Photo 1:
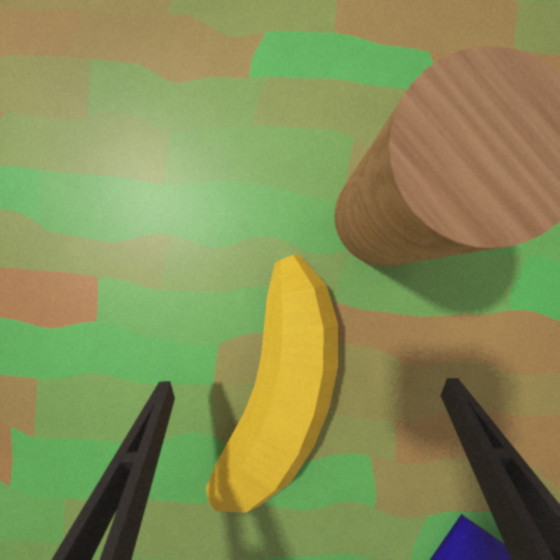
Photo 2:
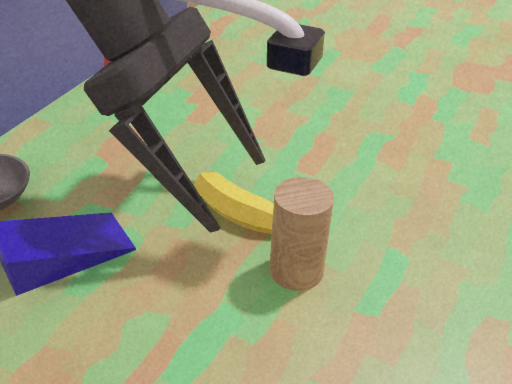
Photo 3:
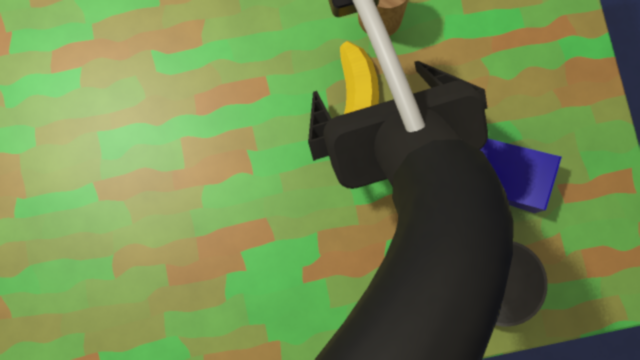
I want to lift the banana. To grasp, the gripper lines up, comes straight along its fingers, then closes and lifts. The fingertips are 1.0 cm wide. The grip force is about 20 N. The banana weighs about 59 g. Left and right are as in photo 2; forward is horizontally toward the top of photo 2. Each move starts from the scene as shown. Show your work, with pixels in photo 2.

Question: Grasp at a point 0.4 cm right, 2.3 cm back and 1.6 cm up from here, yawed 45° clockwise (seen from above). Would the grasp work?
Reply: Open fingertips: (188, 210) and (297, 184)
Their height above the table: 4.8 cm
Way in: clear.
Between the pads: nothing. They close 3.0 cm to the side of it.
Answer: No.

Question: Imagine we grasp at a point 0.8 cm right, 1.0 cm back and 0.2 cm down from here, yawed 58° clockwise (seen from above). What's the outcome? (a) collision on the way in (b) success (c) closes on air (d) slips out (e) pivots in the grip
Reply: Open fingertips: (191, 207) and (303, 198)
Their height above the table: 3.0 cm
Way in: clear.
The fingers overlap it by 0.1 cm from their tips.
They meet a corner or a slope.
That's too steep for friction to hold.
Answer: d

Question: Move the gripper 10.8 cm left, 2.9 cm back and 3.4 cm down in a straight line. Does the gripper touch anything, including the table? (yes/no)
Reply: Path of the gripper's tip: (239, 194) to (118, 240)
Height above the table: 3.2 cm to -0.2 cm
After 3.6 cm, a finger hits the banana at (221, 178).
Answer: yes
